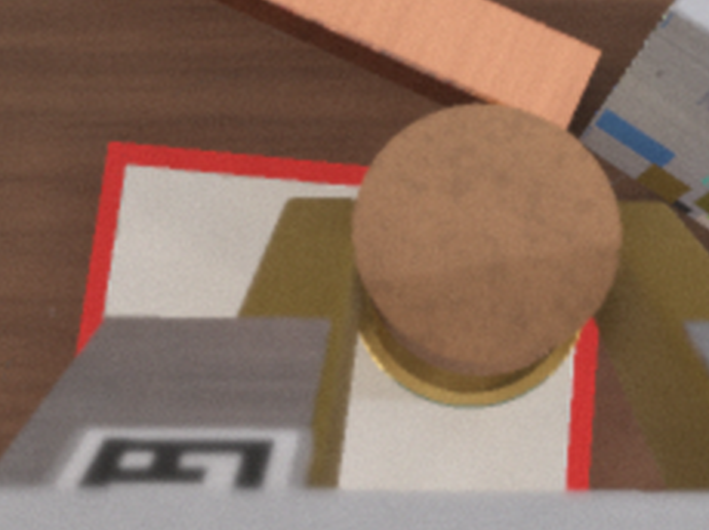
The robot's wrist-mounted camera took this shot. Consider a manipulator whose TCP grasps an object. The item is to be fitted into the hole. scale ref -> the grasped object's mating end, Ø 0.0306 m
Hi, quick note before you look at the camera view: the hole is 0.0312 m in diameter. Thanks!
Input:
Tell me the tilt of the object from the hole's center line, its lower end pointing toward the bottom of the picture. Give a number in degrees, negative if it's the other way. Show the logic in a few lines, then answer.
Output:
Lower end at x=471, y=286
30 mm back along its center line: x=486, y=231
If it were straight, that would be at x=486, y=264
The difference has a component of 33.4 px toward the top of the picture
At about 8.24 px/mm, that's 33.4 / 8.24 = 4.1 mm
Its upper end leans asin(4.1 / 30) = 8° that way, so its lower end points toward the bottom of the picture
=> +8
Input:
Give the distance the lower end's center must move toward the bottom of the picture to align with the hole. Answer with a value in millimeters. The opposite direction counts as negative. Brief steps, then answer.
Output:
Lower end at x=471, y=286, hole at x=469, y=286
Gap along the axis ≈ 1.8 mm
Pushed straight in, it lands at x=471, y=287
Its miss has a component of 1.5 px toward the bottom of the picture
Scale that way ≈ 6.73 px/mm
Offset = 1.5 / 6.73 = 0.2 mm
=> -0.2
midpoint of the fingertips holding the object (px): x=476, y=255
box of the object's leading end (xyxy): [386, 205, 556, 371]
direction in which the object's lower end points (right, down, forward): [-0.03, 0.32, 0.95]
